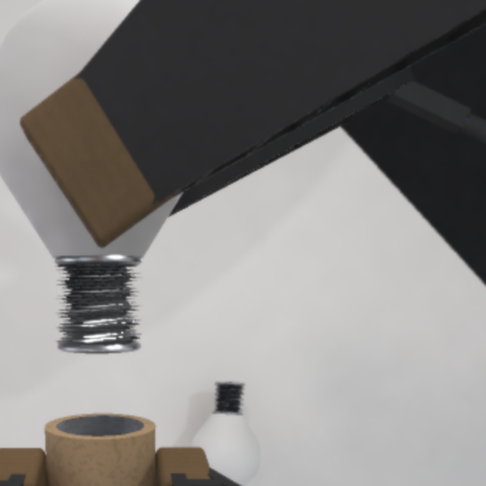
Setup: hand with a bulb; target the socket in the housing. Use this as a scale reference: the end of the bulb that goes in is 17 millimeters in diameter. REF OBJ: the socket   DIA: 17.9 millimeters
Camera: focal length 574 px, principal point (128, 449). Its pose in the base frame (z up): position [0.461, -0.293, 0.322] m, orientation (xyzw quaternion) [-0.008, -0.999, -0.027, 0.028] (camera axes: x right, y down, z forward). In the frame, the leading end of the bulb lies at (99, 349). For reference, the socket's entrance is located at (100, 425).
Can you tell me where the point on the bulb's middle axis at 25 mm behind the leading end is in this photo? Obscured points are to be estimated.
(97, 211)
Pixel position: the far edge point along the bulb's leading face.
(99, 345)
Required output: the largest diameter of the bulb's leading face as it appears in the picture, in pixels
79 px
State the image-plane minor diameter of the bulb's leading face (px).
8 px
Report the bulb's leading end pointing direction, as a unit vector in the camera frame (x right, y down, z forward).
[0.00, 0.96, 0.27]
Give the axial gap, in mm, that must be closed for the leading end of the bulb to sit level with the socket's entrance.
15.2 mm
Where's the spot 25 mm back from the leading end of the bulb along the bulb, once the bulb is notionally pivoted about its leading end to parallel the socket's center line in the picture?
(97, 211)
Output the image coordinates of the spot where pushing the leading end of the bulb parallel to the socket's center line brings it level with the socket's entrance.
(100, 425)
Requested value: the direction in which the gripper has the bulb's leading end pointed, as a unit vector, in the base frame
[0.00, 0.97, -0.22]
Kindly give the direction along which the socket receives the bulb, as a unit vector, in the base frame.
[0.00, 0.97, -0.22]
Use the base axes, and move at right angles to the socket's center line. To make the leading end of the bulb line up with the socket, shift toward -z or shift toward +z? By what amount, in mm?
0.0 mm
